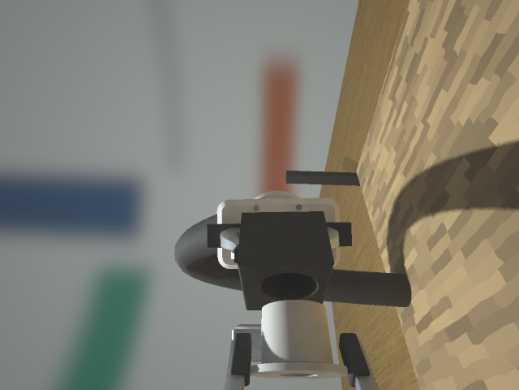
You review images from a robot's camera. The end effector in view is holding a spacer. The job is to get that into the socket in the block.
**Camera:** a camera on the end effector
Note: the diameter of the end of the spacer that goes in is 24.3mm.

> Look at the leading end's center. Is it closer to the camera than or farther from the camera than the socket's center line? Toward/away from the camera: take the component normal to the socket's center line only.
Closer
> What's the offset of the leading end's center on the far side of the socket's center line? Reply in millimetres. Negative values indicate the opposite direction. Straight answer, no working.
-8.6
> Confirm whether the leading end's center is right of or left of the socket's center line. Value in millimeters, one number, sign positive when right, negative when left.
1.4
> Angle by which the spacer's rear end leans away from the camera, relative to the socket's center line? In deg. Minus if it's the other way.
7
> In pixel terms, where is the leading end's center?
(293, 309)
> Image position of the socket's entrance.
(288, 288)
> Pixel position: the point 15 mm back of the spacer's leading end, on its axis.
(296, 355)
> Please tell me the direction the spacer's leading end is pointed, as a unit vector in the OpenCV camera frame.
[0.01, -0.79, 0.62]
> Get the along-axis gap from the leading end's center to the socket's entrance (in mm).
12.9
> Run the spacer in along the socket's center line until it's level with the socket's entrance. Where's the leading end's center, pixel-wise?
(291, 278)
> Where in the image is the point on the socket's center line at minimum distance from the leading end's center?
(290, 318)
